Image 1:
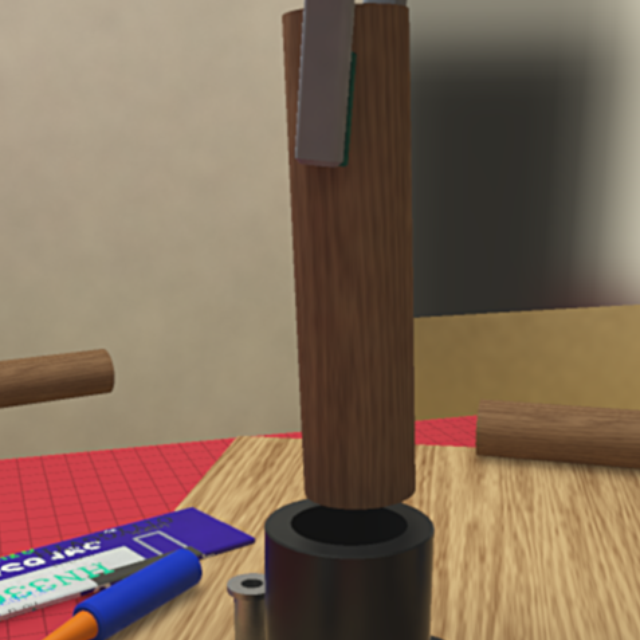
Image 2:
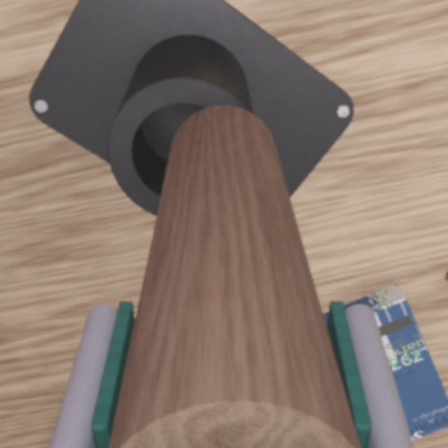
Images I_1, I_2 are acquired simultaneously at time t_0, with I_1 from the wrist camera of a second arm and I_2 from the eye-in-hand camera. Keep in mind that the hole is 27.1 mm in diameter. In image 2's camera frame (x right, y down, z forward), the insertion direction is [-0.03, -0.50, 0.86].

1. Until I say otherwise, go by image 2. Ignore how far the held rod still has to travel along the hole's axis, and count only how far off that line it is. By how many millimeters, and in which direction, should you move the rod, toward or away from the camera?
1 mm away from the camera

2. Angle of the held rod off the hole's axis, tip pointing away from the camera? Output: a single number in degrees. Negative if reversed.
3

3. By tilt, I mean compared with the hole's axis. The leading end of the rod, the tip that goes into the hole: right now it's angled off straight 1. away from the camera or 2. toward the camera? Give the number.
1

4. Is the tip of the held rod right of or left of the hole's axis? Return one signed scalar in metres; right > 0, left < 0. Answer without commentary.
0.010

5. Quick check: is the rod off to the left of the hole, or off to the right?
It's off to the right.

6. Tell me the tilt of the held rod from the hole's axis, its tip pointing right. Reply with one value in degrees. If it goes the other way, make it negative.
1
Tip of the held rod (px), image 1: (359, 489)
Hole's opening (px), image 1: (349, 523)
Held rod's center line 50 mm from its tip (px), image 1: (353, 279)
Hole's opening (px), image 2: (184, 154)
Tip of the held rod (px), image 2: (223, 158)
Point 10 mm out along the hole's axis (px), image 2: (182, 169)
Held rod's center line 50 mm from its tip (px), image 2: (226, 249)
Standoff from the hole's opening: 0.005 m
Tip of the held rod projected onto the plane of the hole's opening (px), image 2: (222, 151)
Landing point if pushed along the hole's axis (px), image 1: (359, 508)

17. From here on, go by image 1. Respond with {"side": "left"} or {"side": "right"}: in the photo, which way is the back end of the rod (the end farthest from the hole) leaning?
{"side": "left"}

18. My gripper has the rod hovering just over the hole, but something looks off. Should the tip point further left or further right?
Further left.
